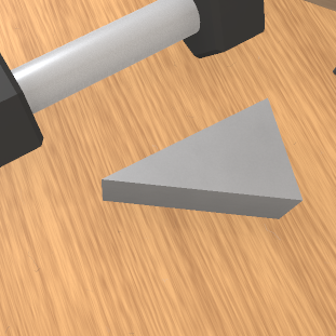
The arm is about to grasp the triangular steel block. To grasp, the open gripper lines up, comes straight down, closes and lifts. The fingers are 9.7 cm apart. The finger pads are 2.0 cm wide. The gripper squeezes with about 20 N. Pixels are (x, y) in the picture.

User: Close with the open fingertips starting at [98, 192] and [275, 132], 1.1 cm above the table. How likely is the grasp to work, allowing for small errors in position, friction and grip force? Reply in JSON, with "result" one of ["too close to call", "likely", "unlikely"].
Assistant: {"result": "too close to call"}
